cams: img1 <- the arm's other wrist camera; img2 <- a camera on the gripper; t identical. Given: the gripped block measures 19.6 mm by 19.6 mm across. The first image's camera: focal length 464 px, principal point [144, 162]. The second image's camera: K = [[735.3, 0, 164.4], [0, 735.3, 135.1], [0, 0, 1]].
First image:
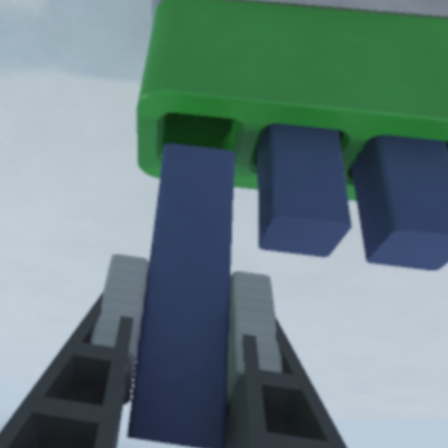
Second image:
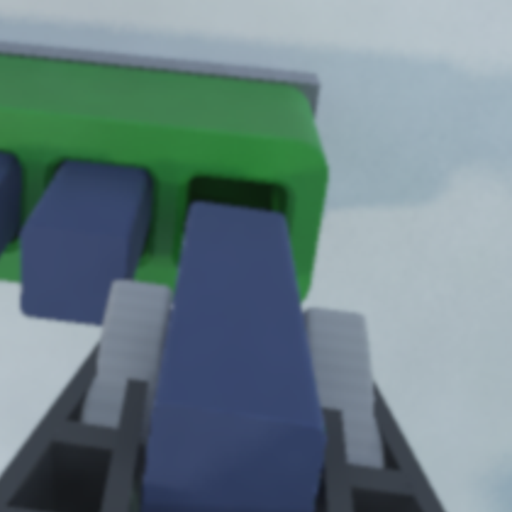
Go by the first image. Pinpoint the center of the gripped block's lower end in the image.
[196, 165]
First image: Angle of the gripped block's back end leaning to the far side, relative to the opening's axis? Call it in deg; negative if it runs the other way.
5.4
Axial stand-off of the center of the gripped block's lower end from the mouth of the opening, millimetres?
8.9 mm
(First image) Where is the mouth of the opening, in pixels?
[198, 143]
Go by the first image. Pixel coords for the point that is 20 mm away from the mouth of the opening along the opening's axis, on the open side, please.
[193, 199]
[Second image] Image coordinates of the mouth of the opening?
[232, 228]
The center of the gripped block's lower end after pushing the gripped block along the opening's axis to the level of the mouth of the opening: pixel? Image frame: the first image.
[198, 141]
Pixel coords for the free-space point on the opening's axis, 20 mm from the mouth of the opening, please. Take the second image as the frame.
[231, 275]
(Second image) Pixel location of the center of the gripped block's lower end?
[232, 252]
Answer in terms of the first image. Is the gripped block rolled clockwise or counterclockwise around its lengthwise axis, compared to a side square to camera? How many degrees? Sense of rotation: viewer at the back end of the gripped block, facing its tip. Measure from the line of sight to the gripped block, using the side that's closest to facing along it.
4.1° clockwise
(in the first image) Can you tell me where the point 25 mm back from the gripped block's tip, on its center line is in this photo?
[189, 246]
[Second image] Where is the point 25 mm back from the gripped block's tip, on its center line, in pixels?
[231, 308]
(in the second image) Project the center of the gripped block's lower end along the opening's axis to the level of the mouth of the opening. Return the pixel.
[232, 232]
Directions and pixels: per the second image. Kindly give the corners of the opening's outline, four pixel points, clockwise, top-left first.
[186, 176], [290, 187], [277, 279], [177, 267]
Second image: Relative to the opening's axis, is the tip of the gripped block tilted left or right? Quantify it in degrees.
0.2° left
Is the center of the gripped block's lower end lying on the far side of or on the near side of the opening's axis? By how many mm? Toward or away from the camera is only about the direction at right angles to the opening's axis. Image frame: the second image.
0.9 mm to the far side
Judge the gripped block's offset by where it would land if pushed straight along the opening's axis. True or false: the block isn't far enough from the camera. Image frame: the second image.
False
